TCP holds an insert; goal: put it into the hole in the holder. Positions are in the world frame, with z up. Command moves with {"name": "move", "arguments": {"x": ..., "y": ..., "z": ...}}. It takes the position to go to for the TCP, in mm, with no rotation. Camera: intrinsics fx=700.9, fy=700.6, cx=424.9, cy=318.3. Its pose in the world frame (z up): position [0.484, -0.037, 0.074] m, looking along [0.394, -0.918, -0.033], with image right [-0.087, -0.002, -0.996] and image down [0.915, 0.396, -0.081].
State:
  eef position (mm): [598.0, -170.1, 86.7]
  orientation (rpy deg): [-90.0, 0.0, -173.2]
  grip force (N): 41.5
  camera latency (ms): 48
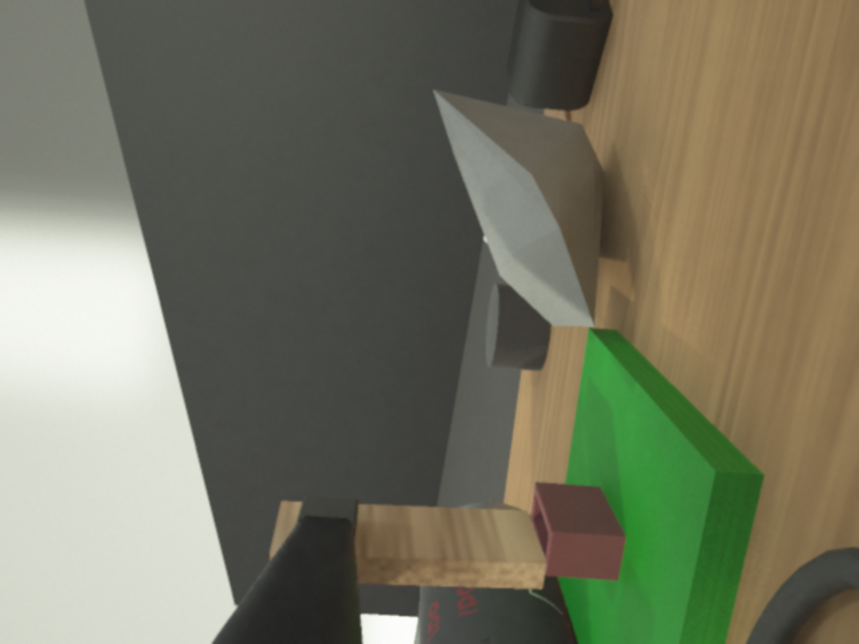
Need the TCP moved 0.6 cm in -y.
{"name": "move", "arguments": {"x": 598.0, "y": -176.1, "z": 86.7}}
